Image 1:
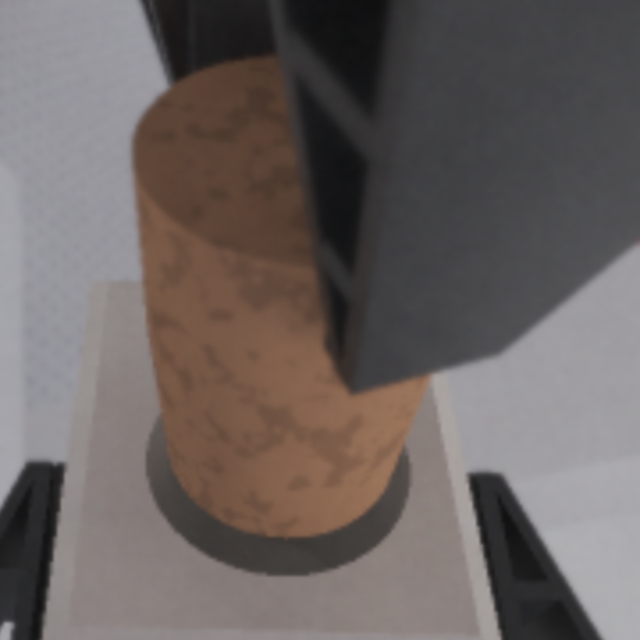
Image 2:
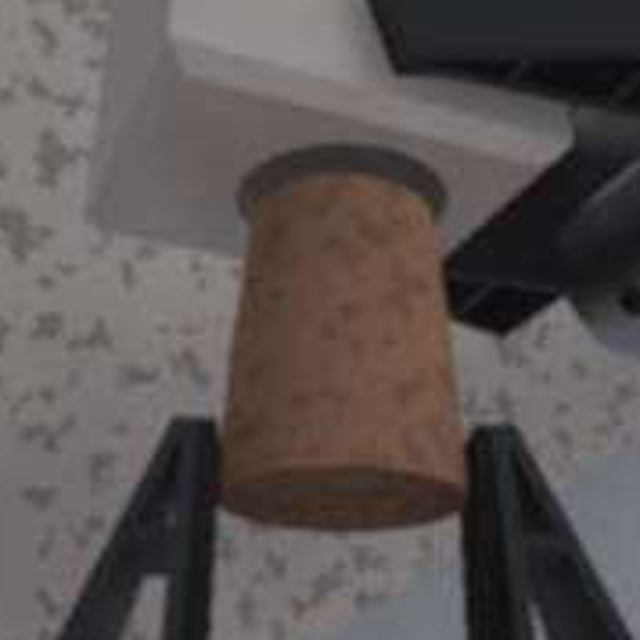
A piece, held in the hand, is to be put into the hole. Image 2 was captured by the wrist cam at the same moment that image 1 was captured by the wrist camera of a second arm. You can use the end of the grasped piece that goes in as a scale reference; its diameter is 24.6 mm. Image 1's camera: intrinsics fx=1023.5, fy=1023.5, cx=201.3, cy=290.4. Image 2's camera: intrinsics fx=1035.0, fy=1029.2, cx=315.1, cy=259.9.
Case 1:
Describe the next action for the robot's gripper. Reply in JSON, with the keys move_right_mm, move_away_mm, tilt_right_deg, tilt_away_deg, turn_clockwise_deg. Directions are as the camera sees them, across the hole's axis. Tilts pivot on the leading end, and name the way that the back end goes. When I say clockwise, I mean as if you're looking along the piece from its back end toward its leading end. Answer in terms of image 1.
{"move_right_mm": -0.1, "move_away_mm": 0.0, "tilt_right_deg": 0, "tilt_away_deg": 0, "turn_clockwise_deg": 0}
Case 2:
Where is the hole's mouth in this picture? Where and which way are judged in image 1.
(277, 458)
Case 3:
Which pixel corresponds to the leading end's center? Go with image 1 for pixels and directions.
(280, 440)
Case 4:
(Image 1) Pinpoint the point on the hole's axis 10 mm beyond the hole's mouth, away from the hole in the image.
(285, 390)
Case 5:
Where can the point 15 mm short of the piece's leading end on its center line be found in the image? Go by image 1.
(292, 328)
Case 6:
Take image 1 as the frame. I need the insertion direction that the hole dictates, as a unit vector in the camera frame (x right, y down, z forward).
[-0.02, 0.72, 0.69]
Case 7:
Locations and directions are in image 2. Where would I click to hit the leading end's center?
(341, 223)
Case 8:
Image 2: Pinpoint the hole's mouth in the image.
(341, 203)
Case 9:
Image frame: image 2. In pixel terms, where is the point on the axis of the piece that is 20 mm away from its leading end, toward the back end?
(341, 380)
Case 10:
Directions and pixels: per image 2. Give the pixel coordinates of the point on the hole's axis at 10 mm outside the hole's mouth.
(342, 277)
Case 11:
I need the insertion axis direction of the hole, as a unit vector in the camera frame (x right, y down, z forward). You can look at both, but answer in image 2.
[0.00, -0.88, 0.47]
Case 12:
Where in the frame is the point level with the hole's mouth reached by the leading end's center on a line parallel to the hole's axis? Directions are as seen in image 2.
(341, 203)
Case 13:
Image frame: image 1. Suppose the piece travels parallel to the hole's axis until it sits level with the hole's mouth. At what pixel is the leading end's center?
(278, 458)
